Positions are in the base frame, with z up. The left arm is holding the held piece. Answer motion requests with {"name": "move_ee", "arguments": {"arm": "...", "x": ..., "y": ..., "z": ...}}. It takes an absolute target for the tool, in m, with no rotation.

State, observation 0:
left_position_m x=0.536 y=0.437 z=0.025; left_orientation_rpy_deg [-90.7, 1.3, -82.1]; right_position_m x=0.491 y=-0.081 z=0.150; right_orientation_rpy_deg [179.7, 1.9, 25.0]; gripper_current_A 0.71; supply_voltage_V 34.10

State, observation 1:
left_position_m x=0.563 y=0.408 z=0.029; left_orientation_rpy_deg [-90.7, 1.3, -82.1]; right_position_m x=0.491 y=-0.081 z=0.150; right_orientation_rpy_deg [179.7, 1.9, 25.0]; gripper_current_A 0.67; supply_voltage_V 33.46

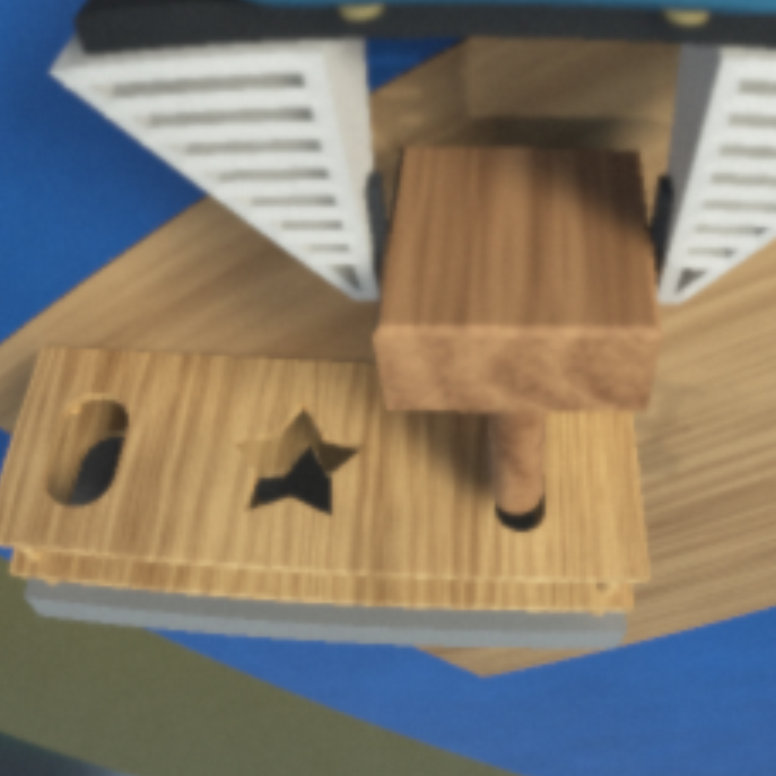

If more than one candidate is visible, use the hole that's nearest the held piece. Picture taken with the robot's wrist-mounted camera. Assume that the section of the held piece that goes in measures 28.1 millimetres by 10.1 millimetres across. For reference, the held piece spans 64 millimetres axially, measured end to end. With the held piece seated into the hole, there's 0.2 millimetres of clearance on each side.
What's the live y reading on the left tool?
0.408 m
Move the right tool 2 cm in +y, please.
{"name": "move_ee", "arguments": {"arm": "right", "x": 0.491, "y": -0.061, "z": 0.150}}
